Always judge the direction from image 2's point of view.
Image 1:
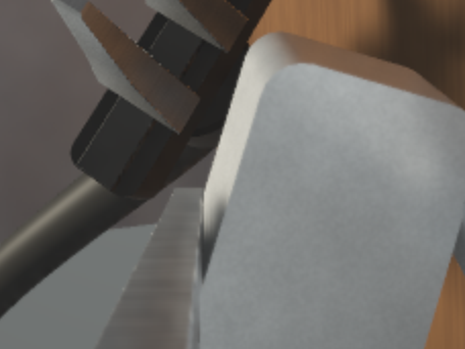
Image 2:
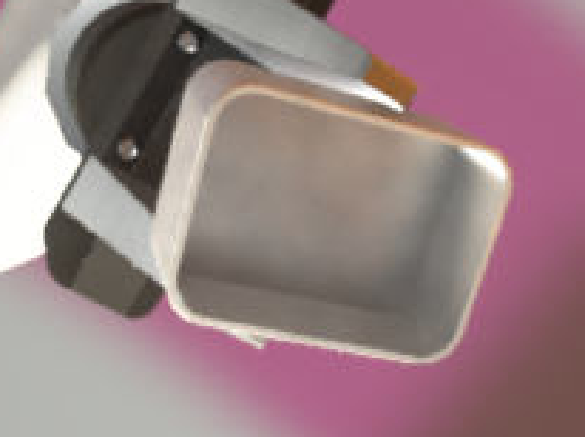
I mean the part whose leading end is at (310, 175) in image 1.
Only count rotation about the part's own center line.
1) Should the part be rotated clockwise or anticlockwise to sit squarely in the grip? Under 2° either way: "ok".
clockwise
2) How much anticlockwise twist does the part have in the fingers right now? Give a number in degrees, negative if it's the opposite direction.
+17
